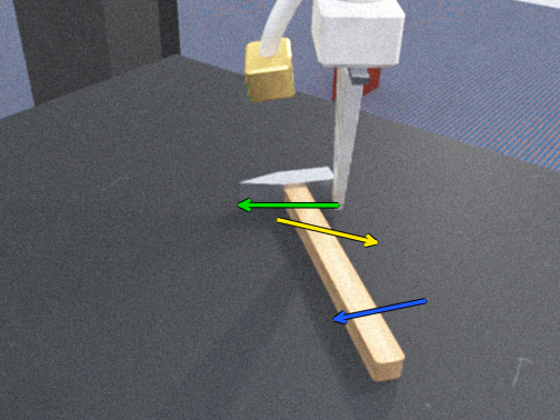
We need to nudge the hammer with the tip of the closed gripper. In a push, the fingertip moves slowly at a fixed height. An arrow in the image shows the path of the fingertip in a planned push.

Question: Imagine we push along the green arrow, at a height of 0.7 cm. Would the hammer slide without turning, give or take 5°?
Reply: No.
